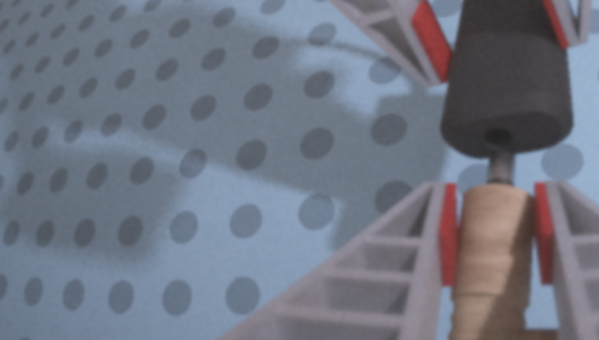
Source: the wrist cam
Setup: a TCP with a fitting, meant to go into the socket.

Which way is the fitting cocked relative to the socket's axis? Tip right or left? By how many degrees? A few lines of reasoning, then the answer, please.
Tip at (502, 156)
20 mm back along its center line: (492, 269)
If it were straight, that would be at (497, 259)
The difference has a component of 4.3 px left
At about 6.91 px/mm, that's 4.3 / 6.91 = 0.6 mm
Its back end leans asin(0.6 / 20) = 2° that way, so its tip points right
Answer: 2° right
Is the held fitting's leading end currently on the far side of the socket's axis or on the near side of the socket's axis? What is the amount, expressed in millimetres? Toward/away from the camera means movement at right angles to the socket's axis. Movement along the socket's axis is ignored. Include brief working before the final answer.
Tip at (502, 156), socket at (498, 138)
Gap along the axis ≈ 1.8 mm
Pushed straight in, it lands at (503, 148)
Its miss has a component of 9.2 px to the far side
Scale that way ≈ 3.93 px/mm
Offset = 9.2 / 3.93 = 2.3 mm
Answer: 2.3 mm to the far side
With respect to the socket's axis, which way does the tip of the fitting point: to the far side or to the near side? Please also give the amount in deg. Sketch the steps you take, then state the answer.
Tip at (502, 156)
20 mm back along its center line: (492, 269)
If it were straight, that would be at (497, 259)
The difference has a component of 12.7 px to the far side
At about 3.2 px/mm, that's 12.7 / 3.2 = 4.0 mm
Its back end leans asin(4.0 / 20) = 12° that way, so its tip points to the near side
Answer: 12° to the near side
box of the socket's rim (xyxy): [482, 128, 514, 149]
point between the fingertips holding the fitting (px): (495, 208)
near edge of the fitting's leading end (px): (503, 149)
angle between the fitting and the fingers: 37°
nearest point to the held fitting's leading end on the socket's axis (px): (497, 147)
